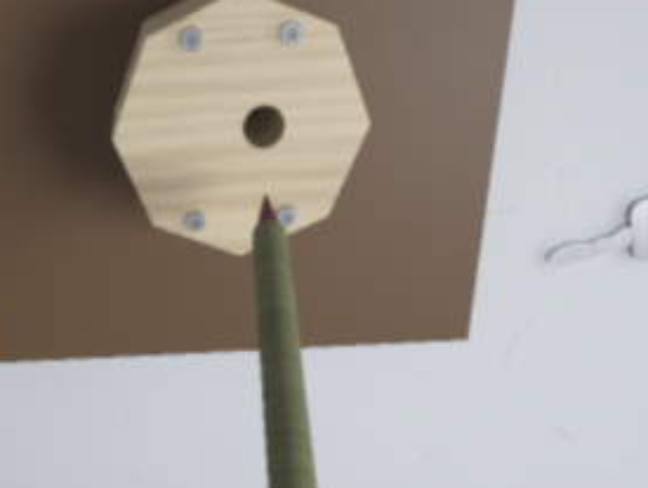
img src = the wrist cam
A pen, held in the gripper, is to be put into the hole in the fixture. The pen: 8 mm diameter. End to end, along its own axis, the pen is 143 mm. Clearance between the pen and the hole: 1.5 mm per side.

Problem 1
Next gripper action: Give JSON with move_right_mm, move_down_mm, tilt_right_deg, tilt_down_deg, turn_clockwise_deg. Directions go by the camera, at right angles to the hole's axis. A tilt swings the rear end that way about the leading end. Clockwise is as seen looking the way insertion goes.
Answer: {"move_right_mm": 1.1, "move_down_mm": -12.8, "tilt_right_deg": 3, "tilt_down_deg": -14, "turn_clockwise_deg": 0}
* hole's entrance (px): [263, 127]
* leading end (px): [265, 195]
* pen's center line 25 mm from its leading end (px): [270, 250]
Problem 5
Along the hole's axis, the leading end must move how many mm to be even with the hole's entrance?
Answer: Hard to tell when looking along the axis: roughly 0 to 25 mm. A look from the side would settle it.
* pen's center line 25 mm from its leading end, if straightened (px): [279, 225]
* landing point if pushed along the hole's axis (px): [256, 177]
